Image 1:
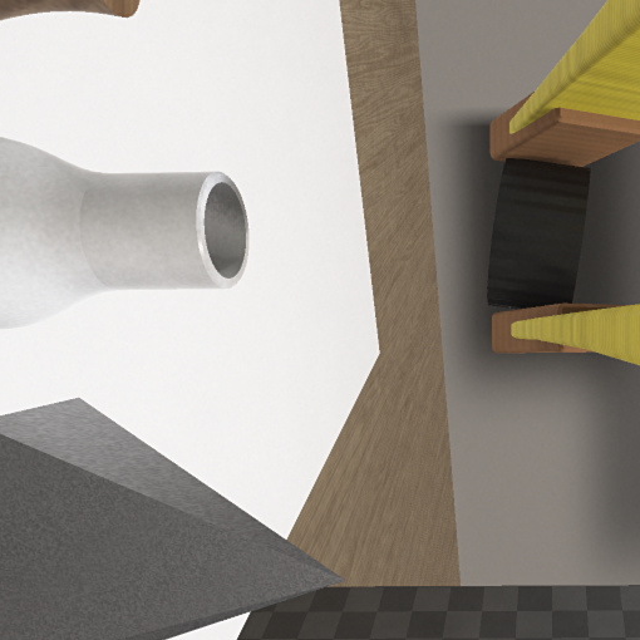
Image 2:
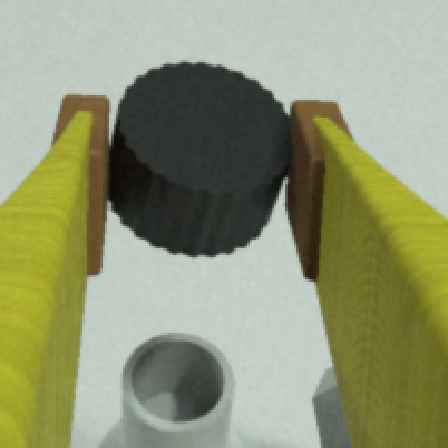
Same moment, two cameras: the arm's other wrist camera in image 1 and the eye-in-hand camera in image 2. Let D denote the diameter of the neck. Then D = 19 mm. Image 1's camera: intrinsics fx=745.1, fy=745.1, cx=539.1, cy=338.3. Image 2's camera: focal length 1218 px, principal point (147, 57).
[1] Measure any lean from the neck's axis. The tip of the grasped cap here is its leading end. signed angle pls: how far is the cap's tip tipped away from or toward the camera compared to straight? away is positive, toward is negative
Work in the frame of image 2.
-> -2°
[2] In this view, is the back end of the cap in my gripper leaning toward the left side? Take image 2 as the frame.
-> No
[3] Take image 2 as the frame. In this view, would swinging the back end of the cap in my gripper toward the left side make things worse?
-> No
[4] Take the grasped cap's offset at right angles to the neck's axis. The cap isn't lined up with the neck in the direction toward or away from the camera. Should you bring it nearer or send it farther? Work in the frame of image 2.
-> Nearer
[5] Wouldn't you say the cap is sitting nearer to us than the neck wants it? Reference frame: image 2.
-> No
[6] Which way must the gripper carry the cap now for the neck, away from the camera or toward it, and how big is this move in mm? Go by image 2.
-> Toward the camera, 4.9 mm.
